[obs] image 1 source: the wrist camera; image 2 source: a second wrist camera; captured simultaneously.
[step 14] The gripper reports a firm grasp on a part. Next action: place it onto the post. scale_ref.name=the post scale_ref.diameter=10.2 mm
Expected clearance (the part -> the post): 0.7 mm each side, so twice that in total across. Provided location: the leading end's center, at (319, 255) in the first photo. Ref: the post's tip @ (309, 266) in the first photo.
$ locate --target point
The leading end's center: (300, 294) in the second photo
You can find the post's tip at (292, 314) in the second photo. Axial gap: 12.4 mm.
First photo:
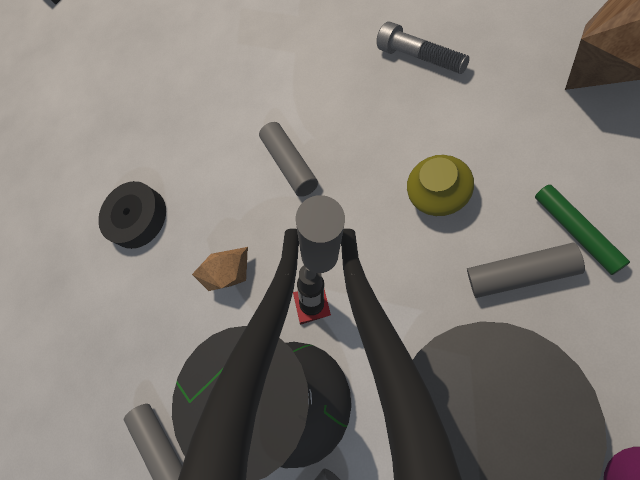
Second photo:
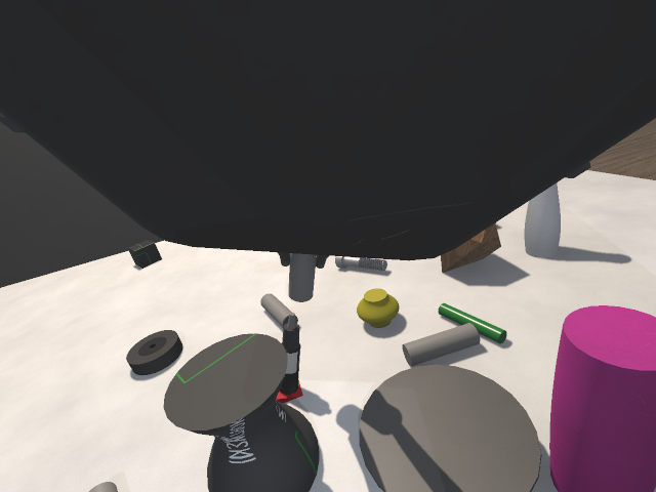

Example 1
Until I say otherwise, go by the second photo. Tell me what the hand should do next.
Tilt the part's tail end 9° further from the camera, pivoting on its leading end. Shift the part 4.0 mm to the left. Then guide it straight on.
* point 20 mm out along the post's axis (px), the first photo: (308, 247)
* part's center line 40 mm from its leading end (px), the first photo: (320, 223)
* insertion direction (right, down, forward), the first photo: [0.00, 0.40, 0.92]
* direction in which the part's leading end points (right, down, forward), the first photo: [0.00, 0.25, 0.97]
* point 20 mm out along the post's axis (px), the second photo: (294, 282)
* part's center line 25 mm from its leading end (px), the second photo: (303, 256)
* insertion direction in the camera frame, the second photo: [-0.08, 0.94, 0.34]
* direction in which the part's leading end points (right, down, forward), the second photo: [-0.09, 0.87, 0.48]
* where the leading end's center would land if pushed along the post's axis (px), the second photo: (299, 314)
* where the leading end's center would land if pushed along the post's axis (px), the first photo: (319, 266)

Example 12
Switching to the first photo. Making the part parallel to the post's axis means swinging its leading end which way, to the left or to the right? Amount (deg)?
0°
